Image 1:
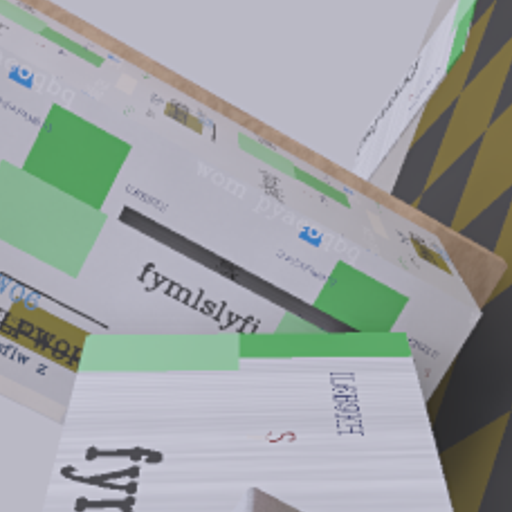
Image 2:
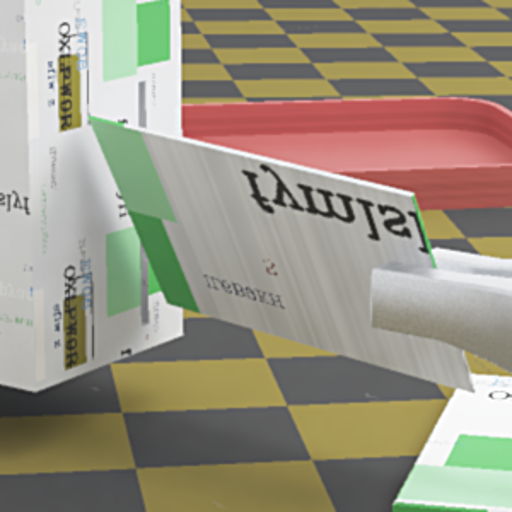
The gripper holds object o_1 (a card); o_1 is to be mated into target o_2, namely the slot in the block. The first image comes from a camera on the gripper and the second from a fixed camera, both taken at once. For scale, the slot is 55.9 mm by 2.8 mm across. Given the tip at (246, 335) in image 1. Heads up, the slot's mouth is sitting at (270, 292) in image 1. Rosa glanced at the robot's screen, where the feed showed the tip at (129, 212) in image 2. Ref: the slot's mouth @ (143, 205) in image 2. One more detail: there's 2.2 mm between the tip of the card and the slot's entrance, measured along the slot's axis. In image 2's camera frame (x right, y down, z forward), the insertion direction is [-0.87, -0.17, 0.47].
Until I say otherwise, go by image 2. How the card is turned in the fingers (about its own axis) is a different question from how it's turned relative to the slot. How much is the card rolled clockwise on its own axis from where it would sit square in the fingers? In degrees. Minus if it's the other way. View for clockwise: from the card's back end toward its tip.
-30
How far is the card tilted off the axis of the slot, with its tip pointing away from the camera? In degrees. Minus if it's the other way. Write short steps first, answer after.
Tip at (129, 212)
50 mm back along its center line: (306, 260)
If it were straight, that would be at (319, 246)
The difference has a component of 9.6 px towards the camera
At about 2.55 px/mm, that's 9.6 / 2.55 = 3.8 mm
Its back end leans asin(3.8 / 50) = 4° that way, so its tip points away from the camera
Answer: 4
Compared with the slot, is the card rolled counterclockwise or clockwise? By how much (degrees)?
Counterclockwise, 29°
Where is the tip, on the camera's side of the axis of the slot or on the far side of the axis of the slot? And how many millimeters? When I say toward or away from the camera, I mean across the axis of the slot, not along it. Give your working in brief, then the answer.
Image 2: tip at (129, 212), slot at (143, 205)
Image 1: tip at (246, 335), slot at (270, 292)
Let g be the gap along the axis, d the offset away from image 2's camera, and s the offset downward in image 2
s ≈ 2.2 mm
In image 2 it looks -2.8 mm out along the axis: 0.8 g + 0.59 d = -2.8
In image 1 it looks 6.9 mm out along the axis: 0.26 g - 0.61 d + 0.75 s = 6.9
Solving: g = 2.2 mm, d = -7.7 mm
Answer: Camera's side, 7.7 mm
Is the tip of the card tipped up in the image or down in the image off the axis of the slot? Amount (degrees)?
Up, 4°
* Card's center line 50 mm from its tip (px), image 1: (247, 476)
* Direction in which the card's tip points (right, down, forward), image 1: [-0.04, -0.49, 0.87]
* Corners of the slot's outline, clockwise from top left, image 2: (137, 81), (145, 80), (149, 323), (141, 326)
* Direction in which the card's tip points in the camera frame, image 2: [-0.82, -0.23, 0.53]
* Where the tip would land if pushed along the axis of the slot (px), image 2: (121, 211)
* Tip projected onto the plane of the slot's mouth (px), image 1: (246, 331)
